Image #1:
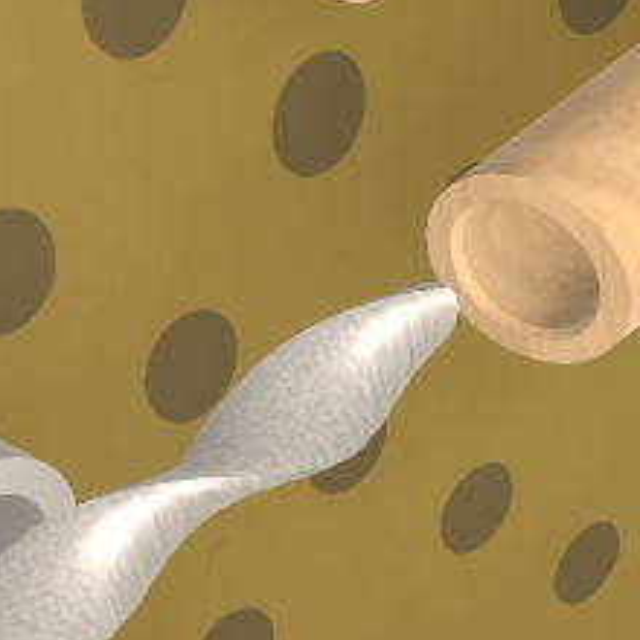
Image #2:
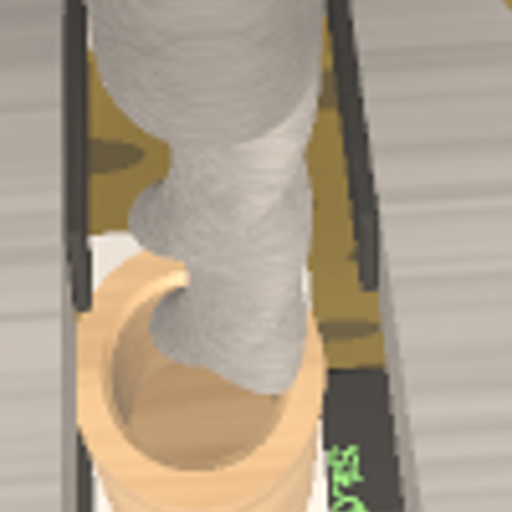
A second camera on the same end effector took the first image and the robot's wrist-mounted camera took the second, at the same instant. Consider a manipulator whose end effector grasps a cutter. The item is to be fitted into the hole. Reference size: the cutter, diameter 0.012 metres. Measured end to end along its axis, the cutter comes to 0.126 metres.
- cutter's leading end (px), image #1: (424, 319)
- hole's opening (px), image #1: (521, 271)
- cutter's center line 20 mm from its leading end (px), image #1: (259, 442)
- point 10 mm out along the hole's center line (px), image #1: (444, 330)
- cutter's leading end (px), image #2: (229, 339)
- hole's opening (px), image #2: (196, 369)
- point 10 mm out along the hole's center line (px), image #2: (192, 344)
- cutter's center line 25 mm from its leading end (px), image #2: (223, 257)
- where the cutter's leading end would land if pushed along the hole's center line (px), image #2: (231, 370)
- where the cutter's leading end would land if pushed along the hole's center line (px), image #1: (520, 246)
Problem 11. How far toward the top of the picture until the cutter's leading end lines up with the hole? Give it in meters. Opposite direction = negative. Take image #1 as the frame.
-0.002
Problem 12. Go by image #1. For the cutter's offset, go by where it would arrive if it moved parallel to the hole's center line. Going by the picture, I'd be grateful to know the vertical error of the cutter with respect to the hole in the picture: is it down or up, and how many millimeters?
Up, 2 mm
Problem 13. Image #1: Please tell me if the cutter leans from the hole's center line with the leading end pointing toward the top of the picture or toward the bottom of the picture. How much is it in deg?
down, 1°
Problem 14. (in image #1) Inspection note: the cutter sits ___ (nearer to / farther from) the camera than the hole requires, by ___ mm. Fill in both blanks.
Nearer to, 2 mm
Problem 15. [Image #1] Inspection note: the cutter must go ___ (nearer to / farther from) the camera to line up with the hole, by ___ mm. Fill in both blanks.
Farther from, 2 mm
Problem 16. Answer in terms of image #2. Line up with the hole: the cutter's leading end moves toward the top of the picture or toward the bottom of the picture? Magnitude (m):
0.000 m
